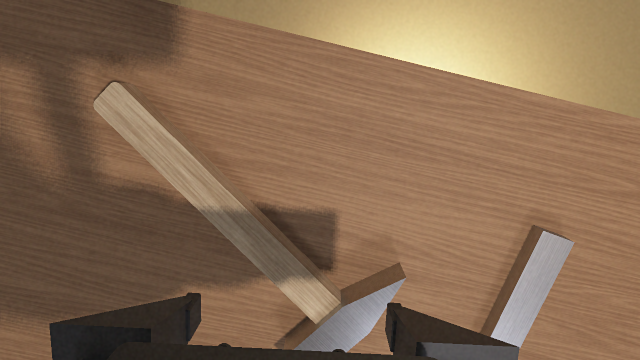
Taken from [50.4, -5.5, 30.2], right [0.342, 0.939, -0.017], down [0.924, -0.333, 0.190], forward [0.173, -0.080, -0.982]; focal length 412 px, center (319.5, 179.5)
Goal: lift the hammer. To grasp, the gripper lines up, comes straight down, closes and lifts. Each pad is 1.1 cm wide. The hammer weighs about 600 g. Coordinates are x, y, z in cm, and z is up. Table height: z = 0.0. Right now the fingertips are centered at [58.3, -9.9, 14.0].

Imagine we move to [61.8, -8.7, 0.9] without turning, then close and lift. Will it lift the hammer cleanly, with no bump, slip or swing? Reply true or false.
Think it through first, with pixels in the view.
Open fingertips: [285, 257] and [390, 263]
Their height above the table: 0.9 cm
Way in: a finger hits the hammer at [400, 281].
Answer: false

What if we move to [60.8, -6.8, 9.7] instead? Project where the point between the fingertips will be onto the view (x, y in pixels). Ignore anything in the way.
[371, 295]

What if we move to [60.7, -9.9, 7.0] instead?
[317, 289]
